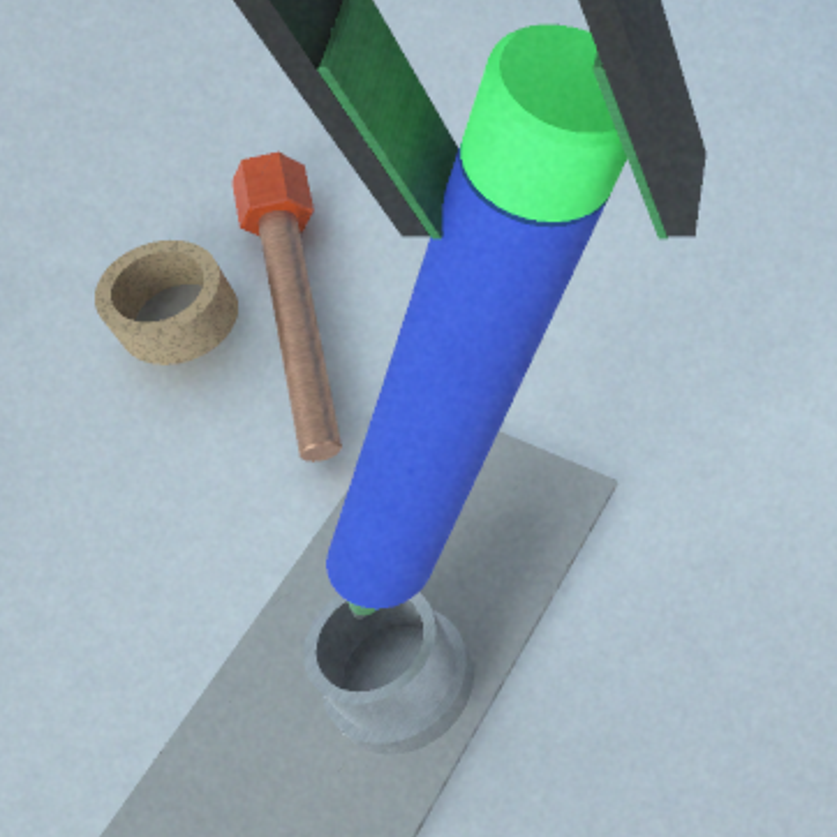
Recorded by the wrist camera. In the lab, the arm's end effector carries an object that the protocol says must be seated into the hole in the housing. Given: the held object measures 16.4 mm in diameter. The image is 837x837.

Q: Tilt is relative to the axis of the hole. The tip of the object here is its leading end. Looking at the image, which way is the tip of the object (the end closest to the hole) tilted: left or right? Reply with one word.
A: left
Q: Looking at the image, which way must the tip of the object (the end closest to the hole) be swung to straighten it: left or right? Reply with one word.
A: right
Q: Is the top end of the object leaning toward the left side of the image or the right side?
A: Right side
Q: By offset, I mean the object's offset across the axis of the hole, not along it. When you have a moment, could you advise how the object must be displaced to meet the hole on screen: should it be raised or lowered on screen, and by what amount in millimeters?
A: Lowered, 1.5 mm
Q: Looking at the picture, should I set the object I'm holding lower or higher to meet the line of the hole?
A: lower
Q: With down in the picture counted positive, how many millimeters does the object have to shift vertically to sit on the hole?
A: 1.5 mm
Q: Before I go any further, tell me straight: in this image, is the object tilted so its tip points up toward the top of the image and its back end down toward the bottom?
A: No
